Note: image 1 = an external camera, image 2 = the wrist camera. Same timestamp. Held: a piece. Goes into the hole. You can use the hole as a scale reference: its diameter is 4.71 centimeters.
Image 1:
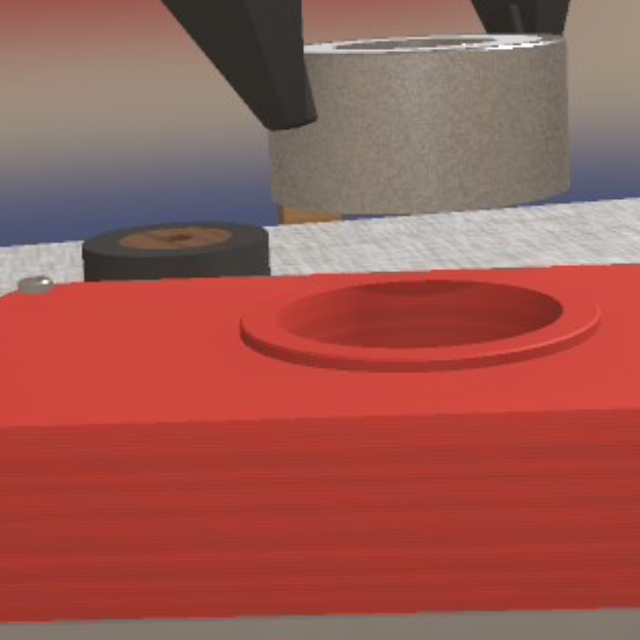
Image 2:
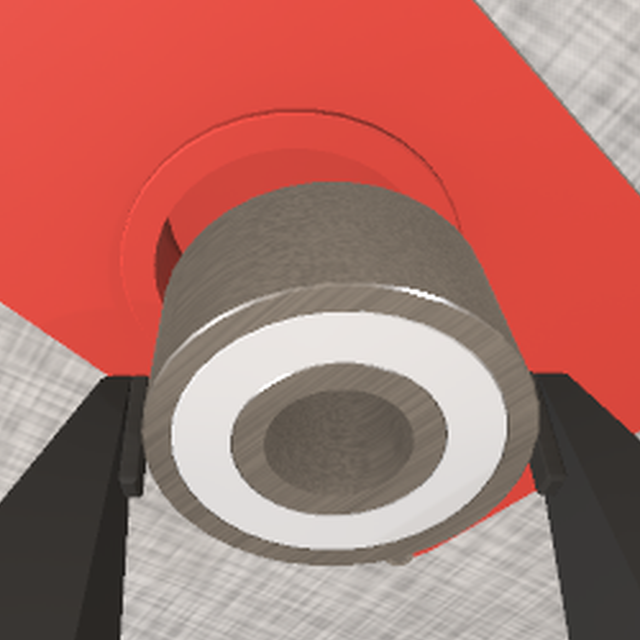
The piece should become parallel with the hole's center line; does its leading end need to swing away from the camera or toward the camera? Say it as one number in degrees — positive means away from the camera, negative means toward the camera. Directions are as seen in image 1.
1
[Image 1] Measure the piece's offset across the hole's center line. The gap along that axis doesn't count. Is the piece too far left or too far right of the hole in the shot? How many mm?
Right, 1 mm
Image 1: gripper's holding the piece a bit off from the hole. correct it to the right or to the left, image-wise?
to the left
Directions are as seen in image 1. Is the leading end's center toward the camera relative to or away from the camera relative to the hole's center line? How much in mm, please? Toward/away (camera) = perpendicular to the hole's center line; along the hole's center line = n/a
toward, 6 mm
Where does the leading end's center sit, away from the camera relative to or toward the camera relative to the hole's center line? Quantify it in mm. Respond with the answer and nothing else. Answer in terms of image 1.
toward, 6 mm
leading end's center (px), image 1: [419, 189]
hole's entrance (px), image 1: [418, 311]
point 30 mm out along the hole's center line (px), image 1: [411, 128]
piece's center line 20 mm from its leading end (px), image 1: [414, 61]
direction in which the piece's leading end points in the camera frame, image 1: [0.05, 0.98, 0.17]
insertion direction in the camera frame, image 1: [0.04, 0.98, 0.18]
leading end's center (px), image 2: [324, 325]
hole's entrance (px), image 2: [291, 274]
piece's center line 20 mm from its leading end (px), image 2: [336, 428]
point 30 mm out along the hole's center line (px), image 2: [299, 395]
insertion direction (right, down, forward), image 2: [0.01, -0.52, 0.85]
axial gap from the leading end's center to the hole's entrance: 21 mm
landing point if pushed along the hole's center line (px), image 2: [315, 248]
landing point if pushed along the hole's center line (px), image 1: [424, 320]
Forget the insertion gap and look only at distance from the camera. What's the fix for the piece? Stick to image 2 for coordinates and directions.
Move it away from the camera.
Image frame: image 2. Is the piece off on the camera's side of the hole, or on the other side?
the camera's side
